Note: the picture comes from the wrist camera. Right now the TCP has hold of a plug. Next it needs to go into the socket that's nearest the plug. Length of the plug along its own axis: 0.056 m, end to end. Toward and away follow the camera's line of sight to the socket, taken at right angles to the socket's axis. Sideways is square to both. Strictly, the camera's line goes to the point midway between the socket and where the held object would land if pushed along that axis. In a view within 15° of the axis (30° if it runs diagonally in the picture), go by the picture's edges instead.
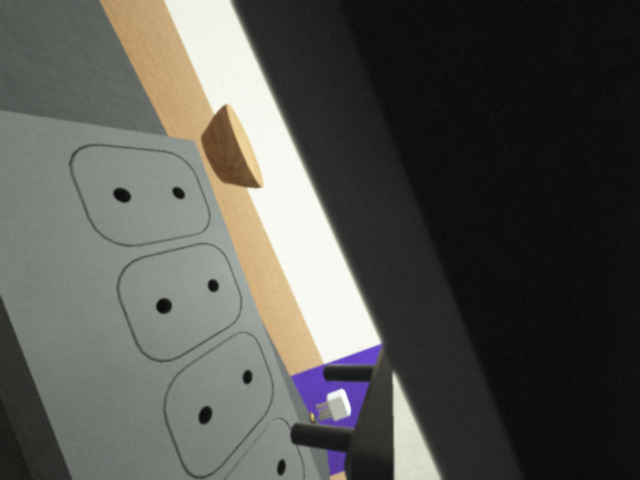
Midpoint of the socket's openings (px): (228, 394)
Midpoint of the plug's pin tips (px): (311, 399)
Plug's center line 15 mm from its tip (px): (365, 402)
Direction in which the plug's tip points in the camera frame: [-0.85, 0.22, 0.48]
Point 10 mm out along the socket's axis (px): (249, 393)
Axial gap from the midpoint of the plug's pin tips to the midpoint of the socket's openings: 37 mm
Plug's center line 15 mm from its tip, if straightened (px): (363, 398)
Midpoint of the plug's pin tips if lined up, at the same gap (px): (318, 391)
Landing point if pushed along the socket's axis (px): (220, 401)

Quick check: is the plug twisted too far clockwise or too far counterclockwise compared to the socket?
counterclockwise

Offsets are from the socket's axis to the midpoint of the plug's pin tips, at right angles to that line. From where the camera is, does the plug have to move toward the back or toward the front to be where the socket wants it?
back

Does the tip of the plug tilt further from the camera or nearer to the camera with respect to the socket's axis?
Nearer

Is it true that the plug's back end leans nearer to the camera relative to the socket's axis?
No

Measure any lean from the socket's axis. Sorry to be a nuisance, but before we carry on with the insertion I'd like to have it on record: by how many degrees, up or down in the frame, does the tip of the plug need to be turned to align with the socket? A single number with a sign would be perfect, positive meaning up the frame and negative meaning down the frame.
-3°

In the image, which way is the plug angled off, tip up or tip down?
Tip up
